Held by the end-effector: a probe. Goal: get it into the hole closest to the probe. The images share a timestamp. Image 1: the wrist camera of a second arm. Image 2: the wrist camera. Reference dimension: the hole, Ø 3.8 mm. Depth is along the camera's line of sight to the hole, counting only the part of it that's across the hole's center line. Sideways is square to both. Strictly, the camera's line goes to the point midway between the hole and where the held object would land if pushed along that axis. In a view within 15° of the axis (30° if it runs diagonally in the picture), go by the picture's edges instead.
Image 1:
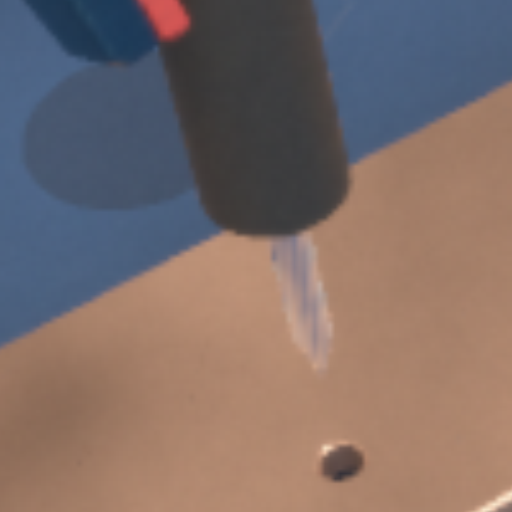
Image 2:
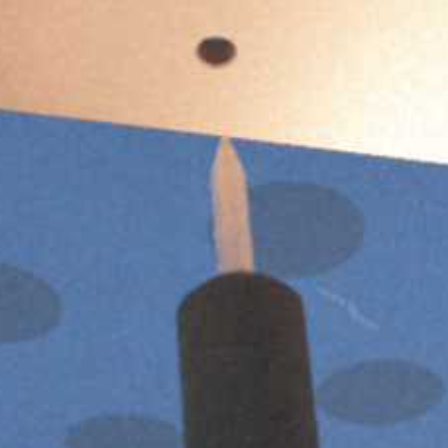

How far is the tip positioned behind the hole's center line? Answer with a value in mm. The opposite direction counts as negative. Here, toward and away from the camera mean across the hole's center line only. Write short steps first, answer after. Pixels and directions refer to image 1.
Image 1: tip at [322, 374], hole at [341, 460]
Image 2: tip at [224, 136], hole at [216, 52]
Let g be the gap along the axis, d the offset away from image 1's camera, and s the offset to the right in image 1
s ≈ 0.7 mm
In image 1 it looks 7.2 mm out along the axis: 0.65 g + 0.76 d = 7.2
In image 2 it looks 7.5 mm out along the axis: 0.72 g - 0.63 d + 0.3 s = 7.5
Solving: g = 10.5 mm, d = 0.5 mm
Answer: 0.5
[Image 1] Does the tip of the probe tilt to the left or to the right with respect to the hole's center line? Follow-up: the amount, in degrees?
3° left
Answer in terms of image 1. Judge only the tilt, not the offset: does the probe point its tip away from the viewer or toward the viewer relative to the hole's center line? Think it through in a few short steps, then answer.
If it were straight, the probe would be seen about 42° from end-on
It's seen about 45° from end-on
Its rear end leans 45 - 42 = 3° away from the viewer, so its tip points toward the viewer
Answer: toward
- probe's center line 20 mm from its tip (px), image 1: [277, 194]
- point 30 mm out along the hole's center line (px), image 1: [262, 217]
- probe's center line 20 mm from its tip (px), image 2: [239, 306]
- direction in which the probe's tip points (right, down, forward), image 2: [-0.08, -0.90, 0.43]
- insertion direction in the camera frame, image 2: [-0.01, -0.91, 0.41]
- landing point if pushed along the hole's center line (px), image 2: [224, 52]
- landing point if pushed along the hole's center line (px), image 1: [348, 455]
